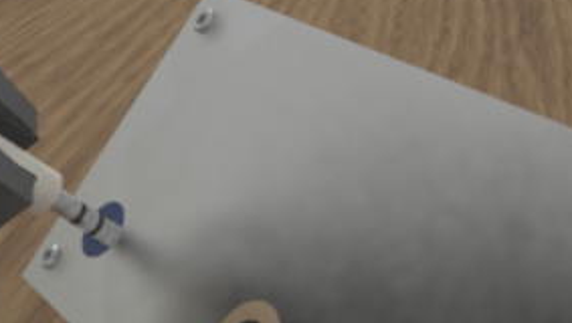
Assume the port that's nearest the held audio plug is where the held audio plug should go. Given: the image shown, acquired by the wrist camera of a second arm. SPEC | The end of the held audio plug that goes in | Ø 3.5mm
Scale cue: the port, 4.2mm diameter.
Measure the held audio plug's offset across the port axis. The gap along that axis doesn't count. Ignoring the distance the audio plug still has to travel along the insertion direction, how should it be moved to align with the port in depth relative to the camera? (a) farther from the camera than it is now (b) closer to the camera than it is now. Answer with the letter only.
a

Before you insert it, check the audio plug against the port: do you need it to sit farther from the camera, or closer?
Farther
